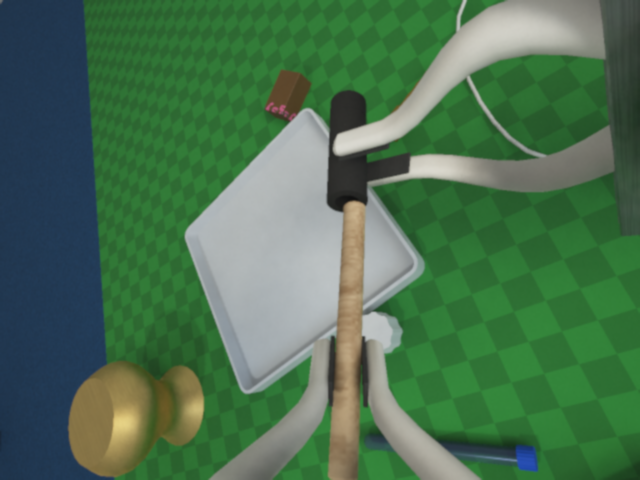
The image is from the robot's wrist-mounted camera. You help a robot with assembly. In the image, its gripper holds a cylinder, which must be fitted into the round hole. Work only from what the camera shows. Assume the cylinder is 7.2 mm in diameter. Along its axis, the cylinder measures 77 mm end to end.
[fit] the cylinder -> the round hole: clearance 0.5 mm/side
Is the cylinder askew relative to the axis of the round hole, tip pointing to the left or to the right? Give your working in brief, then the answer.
Tip at [354, 206]
50 mm back along its center line: [347, 362]
If it were straight, that would be at [354, 363]
The difference has a component of 6.5 px to the left
At about 3.7 px/mm, that's 6.5 / 3.7 = 1.8 mm
Its rear end leans asin(1.8 / 50) = 2° that way, so its tip points to the right
Final answer: right
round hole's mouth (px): [347, 202]
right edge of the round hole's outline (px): [359, 202]
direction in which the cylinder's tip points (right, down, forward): [0.08, -0.89, 0.45]
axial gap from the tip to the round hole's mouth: 2.0 mm
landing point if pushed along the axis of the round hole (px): [354, 201]
